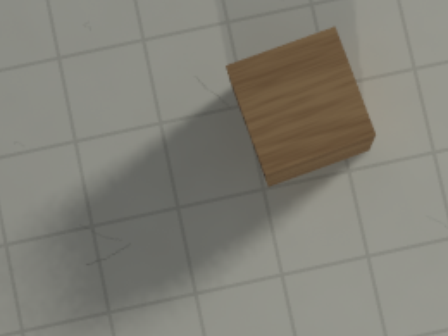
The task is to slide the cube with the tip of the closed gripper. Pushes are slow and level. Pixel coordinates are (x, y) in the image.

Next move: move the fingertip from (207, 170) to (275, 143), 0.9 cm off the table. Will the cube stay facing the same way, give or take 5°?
No.

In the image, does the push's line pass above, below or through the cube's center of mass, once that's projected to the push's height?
Below it

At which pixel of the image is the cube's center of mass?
(300, 109)

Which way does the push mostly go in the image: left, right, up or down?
right
